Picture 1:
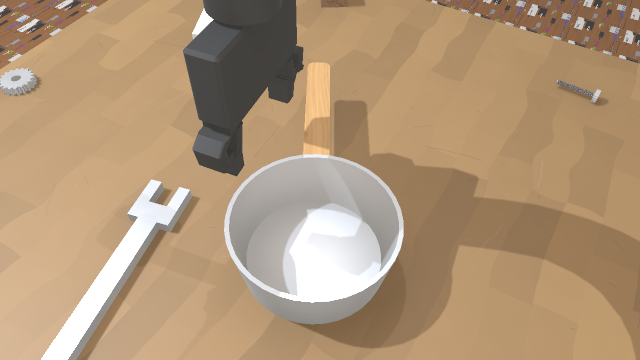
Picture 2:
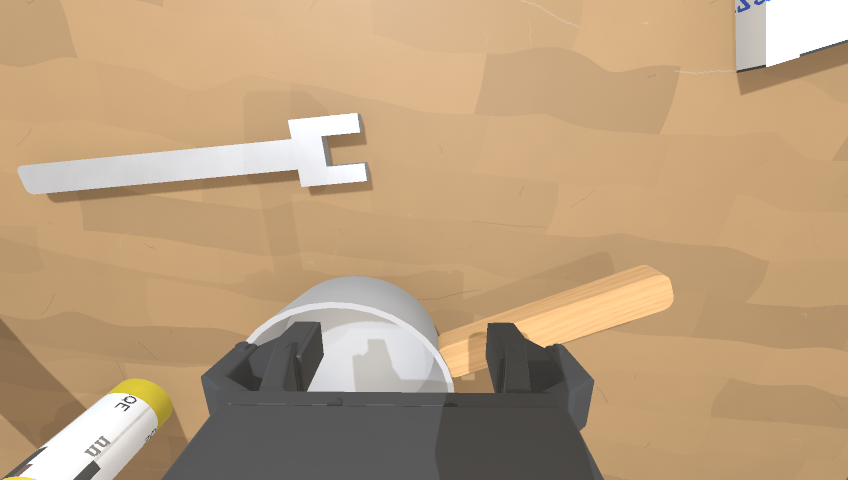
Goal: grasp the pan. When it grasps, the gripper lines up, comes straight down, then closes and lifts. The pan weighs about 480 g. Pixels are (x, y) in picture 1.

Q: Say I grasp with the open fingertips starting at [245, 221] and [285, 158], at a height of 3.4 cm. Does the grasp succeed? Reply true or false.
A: false
